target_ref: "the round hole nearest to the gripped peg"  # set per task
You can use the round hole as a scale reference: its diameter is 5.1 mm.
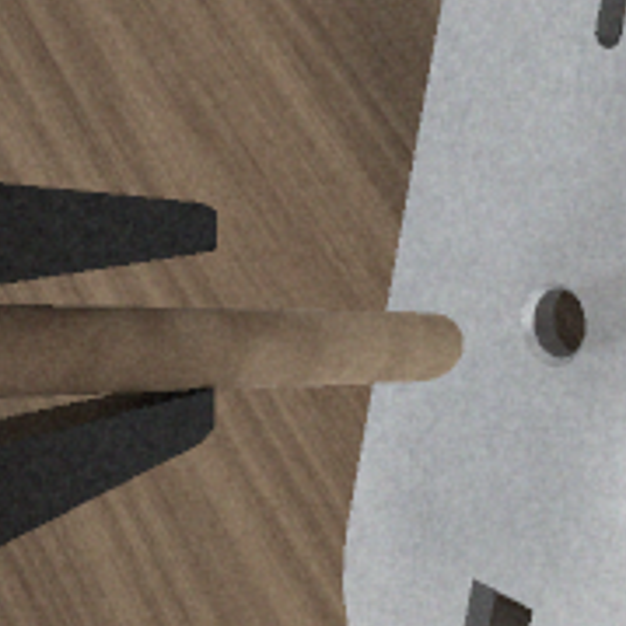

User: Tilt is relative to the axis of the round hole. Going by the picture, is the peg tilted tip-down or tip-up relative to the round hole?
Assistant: tip-down

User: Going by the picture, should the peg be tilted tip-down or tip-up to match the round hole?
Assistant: tip-up

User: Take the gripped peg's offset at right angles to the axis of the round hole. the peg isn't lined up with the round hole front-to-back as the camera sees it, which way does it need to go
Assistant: forward, toward the camera
